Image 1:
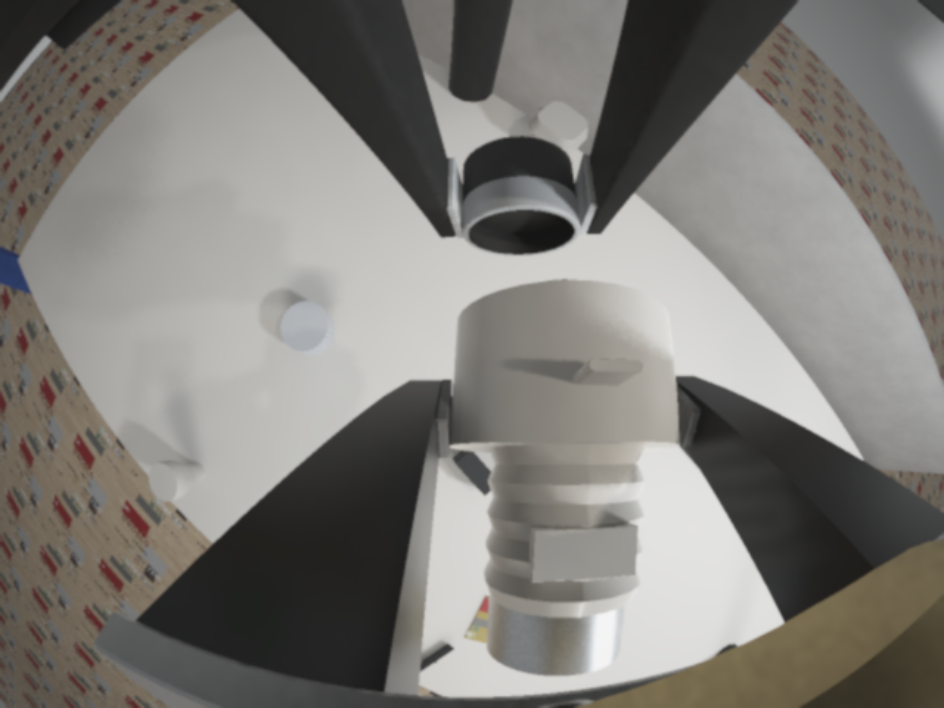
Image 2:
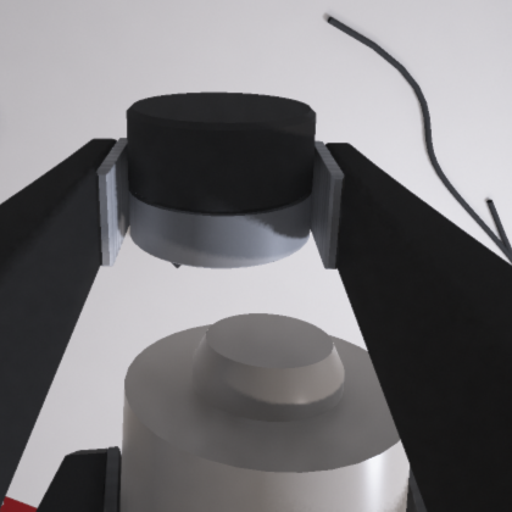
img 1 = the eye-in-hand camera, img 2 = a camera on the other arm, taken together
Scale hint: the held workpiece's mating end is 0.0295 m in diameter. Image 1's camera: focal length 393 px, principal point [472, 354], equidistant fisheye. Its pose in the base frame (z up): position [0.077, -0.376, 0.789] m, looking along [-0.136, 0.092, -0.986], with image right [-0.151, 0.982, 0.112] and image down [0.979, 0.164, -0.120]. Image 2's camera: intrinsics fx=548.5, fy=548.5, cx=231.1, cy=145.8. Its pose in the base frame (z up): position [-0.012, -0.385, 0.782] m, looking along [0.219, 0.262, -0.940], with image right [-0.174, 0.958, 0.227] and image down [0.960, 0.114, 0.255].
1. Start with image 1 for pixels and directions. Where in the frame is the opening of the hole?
[521, 234]
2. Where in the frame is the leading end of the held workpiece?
[561, 300]
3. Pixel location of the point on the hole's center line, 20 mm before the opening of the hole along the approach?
[524, 300]
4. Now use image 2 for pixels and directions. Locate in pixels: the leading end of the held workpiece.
[269, 337]
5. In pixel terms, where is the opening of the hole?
[220, 228]
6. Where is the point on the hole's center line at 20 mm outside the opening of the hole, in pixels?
[218, 322]
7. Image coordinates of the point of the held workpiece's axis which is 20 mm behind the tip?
[263, 435]
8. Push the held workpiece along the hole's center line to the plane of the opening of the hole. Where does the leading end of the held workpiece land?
[273, 236]
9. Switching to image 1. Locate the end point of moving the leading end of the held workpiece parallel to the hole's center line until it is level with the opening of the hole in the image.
[556, 229]
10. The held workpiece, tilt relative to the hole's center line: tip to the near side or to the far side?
Far side
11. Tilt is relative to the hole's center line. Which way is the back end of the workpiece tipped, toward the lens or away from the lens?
Toward the lens
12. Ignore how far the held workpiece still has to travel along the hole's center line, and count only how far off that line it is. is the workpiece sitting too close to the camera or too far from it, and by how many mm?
too close to the camera, 3 mm
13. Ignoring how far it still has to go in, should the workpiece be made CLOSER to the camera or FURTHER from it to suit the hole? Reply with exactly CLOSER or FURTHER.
FURTHER
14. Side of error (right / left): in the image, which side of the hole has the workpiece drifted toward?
Right
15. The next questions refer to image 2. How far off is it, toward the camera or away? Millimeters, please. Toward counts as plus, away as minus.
+3 mm
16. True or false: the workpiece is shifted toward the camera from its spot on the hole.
True
